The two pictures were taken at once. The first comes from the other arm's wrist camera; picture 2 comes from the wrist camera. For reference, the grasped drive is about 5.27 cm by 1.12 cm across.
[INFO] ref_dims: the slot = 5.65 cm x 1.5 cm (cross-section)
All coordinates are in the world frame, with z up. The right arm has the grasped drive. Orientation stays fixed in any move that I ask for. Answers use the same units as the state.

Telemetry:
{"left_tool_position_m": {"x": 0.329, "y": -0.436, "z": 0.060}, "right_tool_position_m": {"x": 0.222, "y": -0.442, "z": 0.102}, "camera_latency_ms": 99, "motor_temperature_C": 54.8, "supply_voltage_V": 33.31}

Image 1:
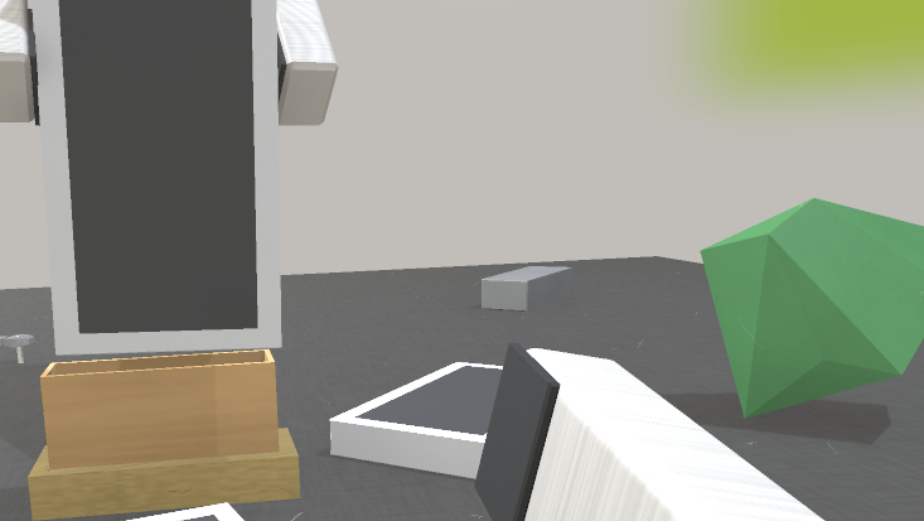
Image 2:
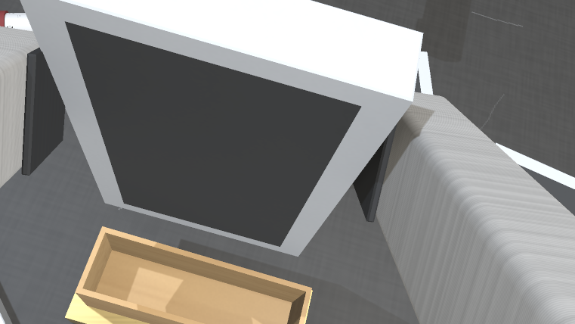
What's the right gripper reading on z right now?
0.102 m

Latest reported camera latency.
99 ms
